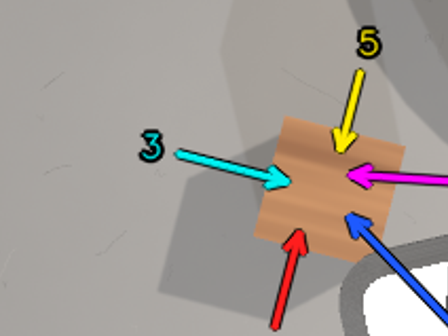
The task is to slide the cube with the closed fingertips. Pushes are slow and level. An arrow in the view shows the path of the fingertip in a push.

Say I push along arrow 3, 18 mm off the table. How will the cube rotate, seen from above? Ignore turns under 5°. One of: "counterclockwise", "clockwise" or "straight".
straight
